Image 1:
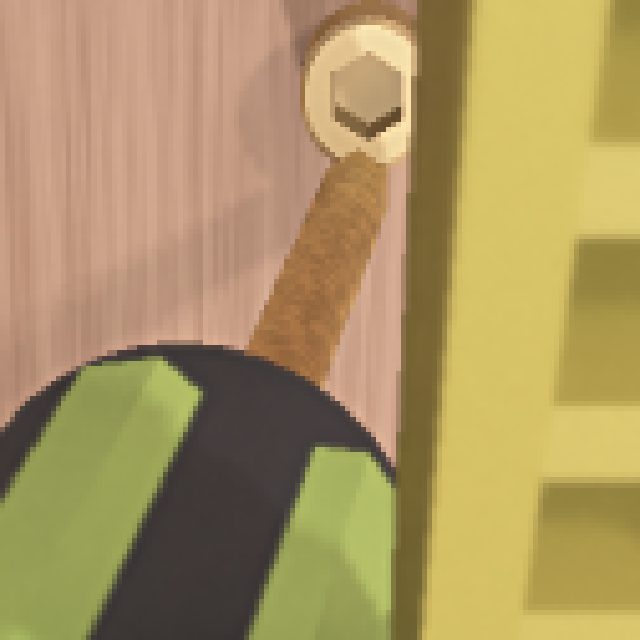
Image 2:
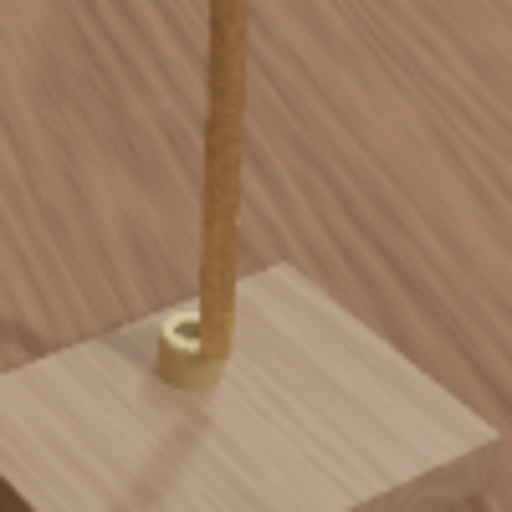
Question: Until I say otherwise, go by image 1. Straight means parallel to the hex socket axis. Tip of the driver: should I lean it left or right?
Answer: Left.
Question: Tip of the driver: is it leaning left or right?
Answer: Right.
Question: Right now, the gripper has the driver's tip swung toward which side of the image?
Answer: Right
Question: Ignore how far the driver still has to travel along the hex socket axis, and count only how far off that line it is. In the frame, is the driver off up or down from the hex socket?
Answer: down
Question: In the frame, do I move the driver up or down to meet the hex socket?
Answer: up
